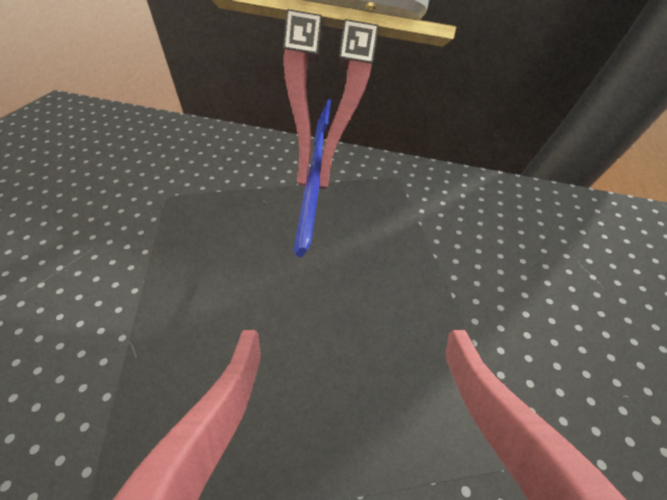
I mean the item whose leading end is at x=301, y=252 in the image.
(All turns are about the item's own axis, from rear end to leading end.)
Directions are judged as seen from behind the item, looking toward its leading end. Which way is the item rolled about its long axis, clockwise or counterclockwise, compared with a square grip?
counterclockwise

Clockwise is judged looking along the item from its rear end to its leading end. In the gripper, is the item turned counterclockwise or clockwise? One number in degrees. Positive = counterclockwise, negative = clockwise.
18

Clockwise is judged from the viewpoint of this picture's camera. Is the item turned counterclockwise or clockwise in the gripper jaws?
clockwise
